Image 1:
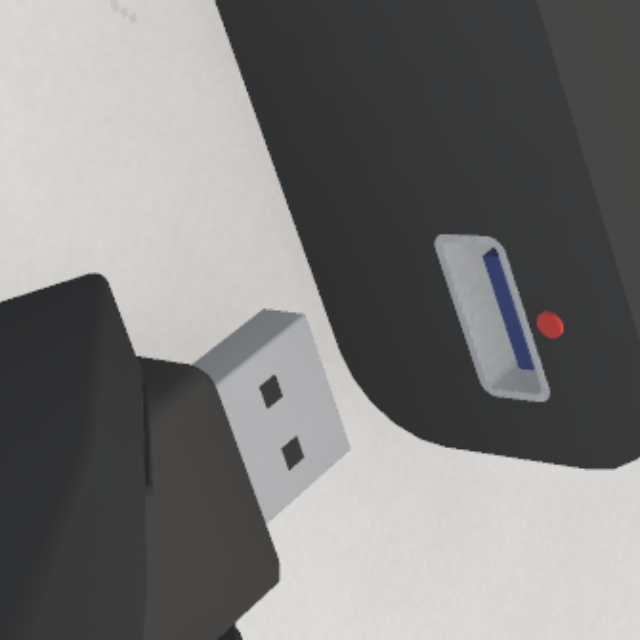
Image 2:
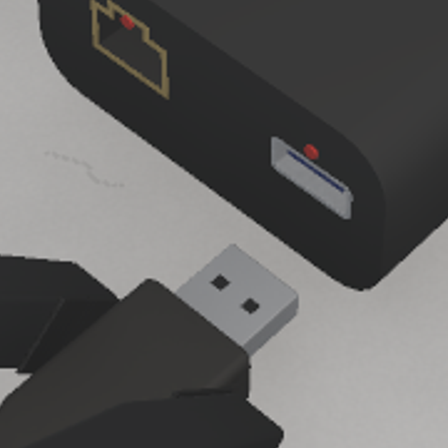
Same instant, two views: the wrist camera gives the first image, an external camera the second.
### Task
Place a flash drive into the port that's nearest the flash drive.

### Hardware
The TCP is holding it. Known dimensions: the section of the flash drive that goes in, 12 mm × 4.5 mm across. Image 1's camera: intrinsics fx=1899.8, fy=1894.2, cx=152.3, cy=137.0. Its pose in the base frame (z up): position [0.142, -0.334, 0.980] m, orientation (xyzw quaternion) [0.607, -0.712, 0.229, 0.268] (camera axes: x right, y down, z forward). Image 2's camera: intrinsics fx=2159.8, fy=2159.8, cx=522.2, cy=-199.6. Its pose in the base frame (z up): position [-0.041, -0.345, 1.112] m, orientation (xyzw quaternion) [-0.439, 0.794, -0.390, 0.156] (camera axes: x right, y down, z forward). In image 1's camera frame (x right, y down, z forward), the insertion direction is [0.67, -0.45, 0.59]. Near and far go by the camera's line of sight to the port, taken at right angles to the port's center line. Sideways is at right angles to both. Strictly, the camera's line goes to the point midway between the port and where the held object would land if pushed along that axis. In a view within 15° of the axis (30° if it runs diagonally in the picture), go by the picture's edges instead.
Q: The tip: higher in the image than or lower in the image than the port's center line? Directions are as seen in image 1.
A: Higher
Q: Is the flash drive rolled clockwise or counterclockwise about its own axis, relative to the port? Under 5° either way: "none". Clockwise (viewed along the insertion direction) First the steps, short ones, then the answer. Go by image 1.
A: Across its tip, its midline runs from [284, 309] to [331, 445]
Matched to the port, that would run from [283, 309] to [332, 445]
So it's rolled about 1° clockwise
Answer: none
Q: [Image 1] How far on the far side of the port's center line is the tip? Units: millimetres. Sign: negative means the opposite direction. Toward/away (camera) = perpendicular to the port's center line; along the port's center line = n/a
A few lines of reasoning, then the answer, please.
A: Image 1: tip at [308, 378], port at [492, 318]
Image 2: tip at [265, 277], port at [310, 178]
Let g be the gap along the axis, d the offset away from image 1's camera, and s the offset downward in image 1
s ≈ -5.4 mm
In image 1 it looks 13.3 mm out along the axis: 0.75 g + 0.66 d + 0.02 s = 13.3
In image 2 it looks 6.0 mm across the axis (down is positive): 0.88 d + 0.48 s = 6.0
Solving: g = 9.3 mm, d = 9.8 mm
Answer: 9.8
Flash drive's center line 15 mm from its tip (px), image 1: [175, 488]
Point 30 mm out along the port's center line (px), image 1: [227, 551]
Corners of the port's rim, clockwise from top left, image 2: [275, 139], [348, 191], [346, 216], [274, 165]
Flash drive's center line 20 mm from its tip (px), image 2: [154, 375]
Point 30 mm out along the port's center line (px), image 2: [142, 321]
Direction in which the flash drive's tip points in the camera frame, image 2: [0.61, -0.47, 0.64]
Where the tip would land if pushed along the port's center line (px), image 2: [312, 236]
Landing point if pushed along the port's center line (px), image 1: [381, 317]
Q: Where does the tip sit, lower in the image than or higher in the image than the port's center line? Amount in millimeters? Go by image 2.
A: Lower, 5.9 mm
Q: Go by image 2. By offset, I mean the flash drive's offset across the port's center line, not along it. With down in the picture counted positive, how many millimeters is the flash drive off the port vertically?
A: 5.9 mm
